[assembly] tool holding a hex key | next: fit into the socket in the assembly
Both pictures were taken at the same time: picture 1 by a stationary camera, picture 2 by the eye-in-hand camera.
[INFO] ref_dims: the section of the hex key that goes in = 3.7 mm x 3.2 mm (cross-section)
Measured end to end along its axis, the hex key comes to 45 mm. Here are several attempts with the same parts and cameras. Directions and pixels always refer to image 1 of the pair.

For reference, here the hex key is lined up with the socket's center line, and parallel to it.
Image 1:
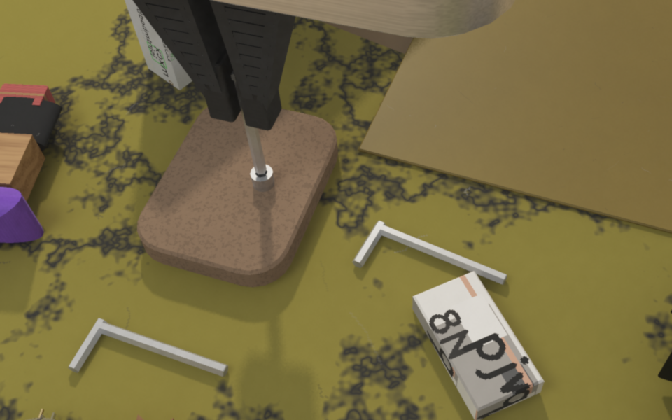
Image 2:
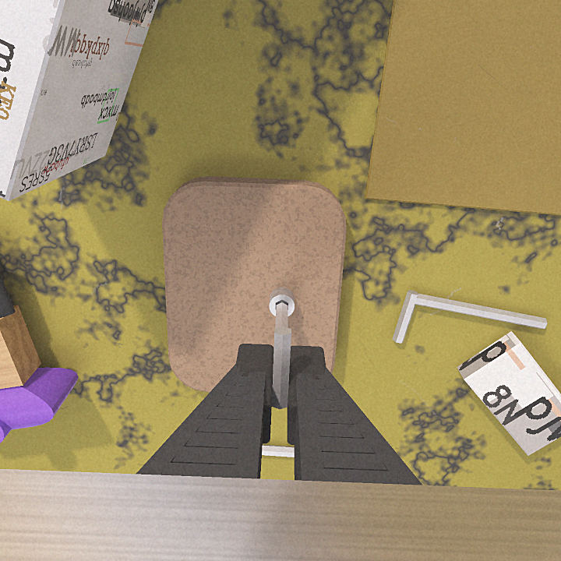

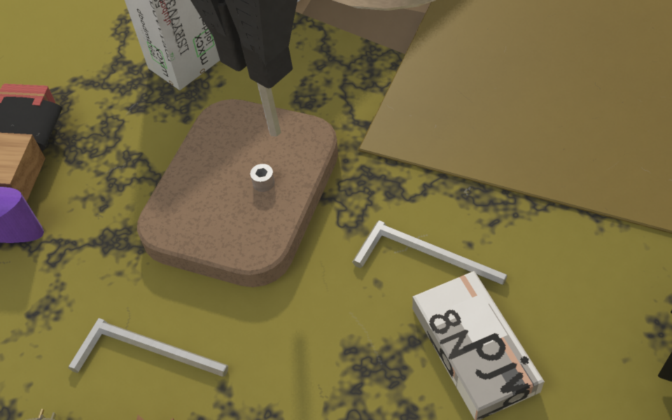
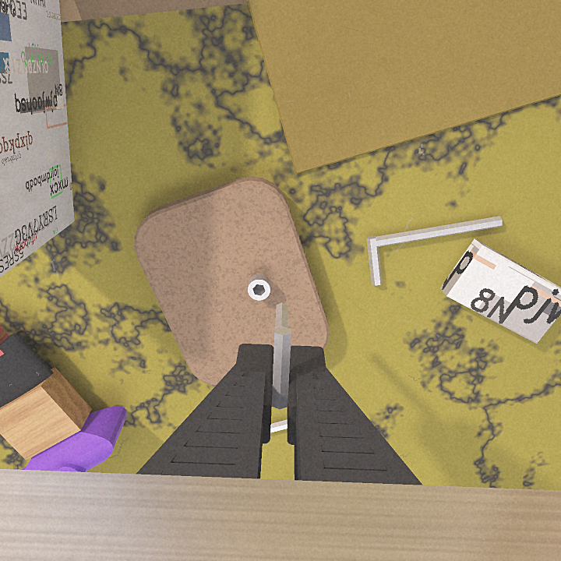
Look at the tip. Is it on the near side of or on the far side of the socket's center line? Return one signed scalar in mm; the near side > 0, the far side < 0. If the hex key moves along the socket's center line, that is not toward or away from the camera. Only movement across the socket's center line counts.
3.2

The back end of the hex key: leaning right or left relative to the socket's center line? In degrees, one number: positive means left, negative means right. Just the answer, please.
2

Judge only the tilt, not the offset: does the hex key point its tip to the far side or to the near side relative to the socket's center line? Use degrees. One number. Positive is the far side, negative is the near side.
-1

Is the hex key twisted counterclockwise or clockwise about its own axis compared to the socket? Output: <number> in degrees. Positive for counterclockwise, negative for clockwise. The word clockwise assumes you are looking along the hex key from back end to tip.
-21
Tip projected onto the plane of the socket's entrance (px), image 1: (283, 176)
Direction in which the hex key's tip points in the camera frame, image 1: [0.10, 0.60, 0.80]
